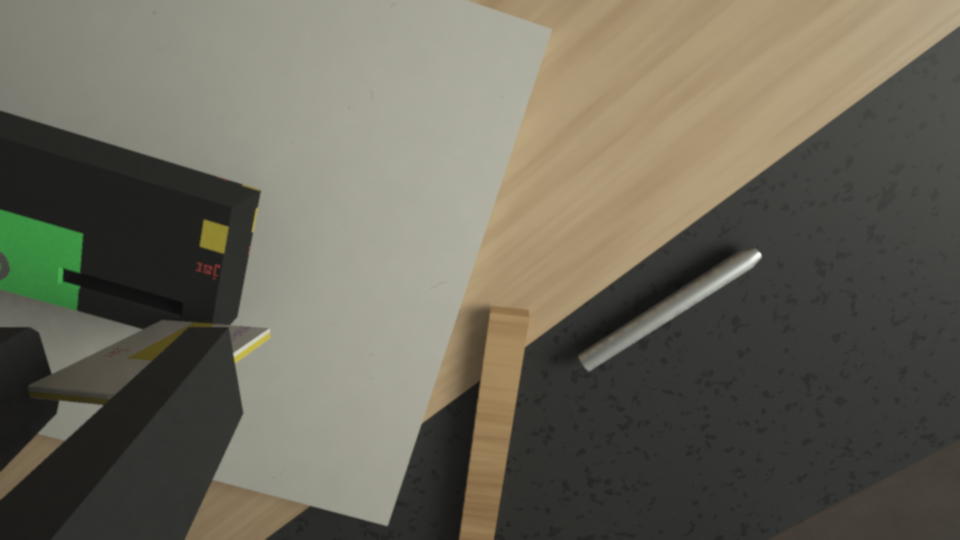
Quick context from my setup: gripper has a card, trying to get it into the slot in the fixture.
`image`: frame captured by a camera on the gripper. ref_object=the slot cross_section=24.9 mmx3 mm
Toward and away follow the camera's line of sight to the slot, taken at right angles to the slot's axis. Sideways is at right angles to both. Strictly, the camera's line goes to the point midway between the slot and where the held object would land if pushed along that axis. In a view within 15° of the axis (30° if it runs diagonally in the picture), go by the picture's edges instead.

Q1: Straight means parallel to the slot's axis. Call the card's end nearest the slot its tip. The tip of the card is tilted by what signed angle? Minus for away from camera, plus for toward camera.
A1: +2°
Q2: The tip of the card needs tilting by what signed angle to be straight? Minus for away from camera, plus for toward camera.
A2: -2°
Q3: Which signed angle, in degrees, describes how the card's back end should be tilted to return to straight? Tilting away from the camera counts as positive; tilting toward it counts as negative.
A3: -2°
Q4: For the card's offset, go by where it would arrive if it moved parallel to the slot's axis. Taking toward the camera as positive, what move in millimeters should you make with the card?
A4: -13 mm
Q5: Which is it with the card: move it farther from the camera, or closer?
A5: Move it farther from the camera, 13 mm.
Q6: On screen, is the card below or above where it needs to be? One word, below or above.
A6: below
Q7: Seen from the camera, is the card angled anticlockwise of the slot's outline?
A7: Yes
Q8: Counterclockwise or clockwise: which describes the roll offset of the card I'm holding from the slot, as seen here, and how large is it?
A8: Counterclockwise, 17°.
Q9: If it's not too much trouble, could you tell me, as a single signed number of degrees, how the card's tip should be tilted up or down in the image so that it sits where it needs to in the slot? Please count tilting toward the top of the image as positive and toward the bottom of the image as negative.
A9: +9°
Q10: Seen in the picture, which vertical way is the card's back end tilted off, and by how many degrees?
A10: Up, 9°
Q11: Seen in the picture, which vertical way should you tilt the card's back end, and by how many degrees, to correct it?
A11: Down, 9°
